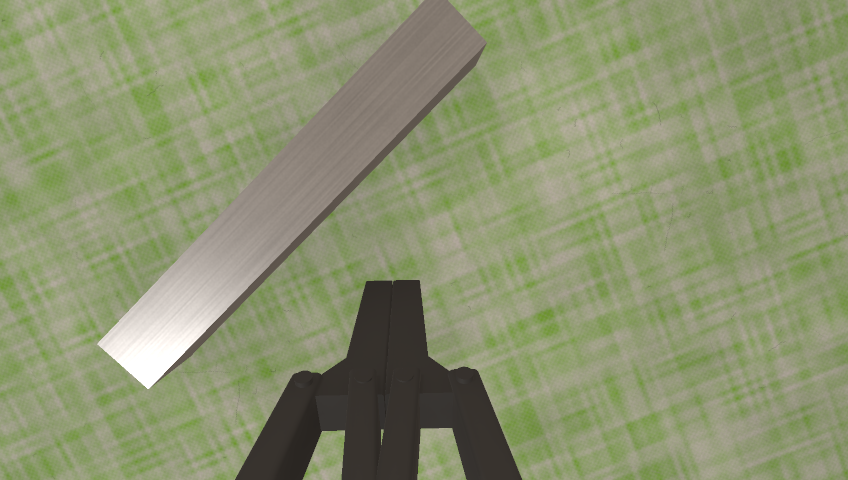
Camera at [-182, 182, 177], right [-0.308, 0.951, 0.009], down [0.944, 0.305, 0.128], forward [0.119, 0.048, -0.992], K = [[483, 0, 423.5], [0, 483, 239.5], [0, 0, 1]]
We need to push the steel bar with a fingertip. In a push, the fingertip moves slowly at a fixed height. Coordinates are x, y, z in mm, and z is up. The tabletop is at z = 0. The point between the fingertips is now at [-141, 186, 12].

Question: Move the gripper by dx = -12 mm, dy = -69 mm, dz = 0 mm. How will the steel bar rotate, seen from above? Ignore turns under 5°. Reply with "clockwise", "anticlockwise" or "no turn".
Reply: clockwise
